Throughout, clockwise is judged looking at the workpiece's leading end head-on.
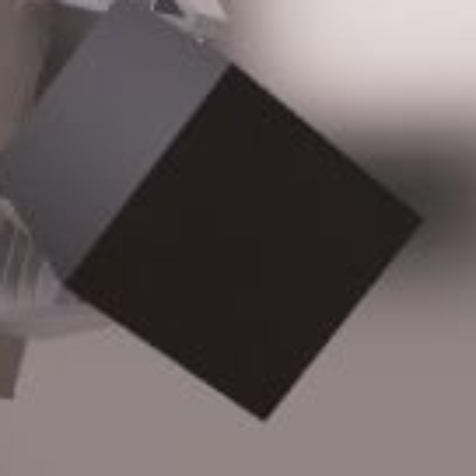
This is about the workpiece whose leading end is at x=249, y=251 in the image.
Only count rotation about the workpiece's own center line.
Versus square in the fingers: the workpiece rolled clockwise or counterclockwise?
Clockwise
